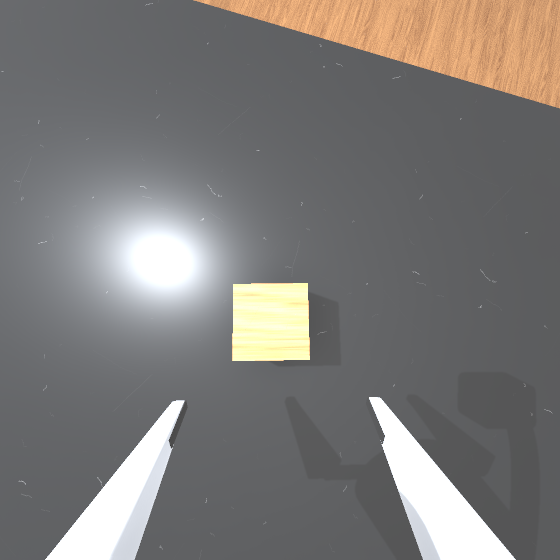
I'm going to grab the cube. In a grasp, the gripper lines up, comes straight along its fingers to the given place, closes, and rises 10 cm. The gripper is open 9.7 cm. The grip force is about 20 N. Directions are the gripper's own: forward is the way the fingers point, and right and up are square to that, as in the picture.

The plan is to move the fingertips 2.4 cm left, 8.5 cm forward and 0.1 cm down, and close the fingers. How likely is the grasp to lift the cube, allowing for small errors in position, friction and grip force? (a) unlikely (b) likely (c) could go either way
c
